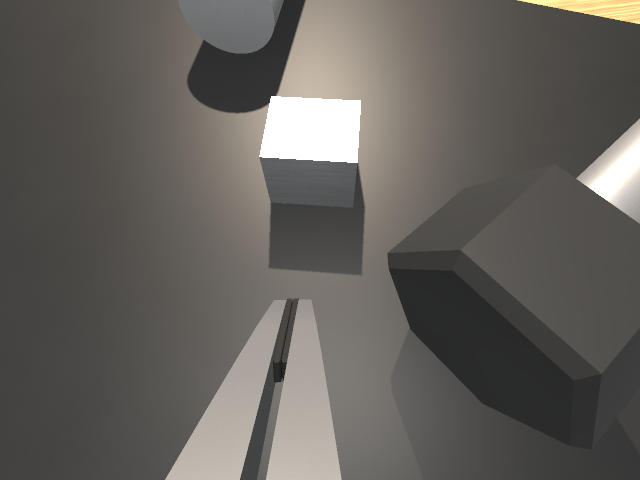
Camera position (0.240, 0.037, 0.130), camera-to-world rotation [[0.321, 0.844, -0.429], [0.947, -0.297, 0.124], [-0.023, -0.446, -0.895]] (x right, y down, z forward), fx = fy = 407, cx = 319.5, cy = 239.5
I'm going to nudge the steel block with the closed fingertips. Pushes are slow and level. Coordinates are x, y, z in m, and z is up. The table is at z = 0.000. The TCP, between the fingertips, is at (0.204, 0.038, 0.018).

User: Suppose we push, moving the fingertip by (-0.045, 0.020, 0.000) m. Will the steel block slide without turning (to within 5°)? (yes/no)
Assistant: yes
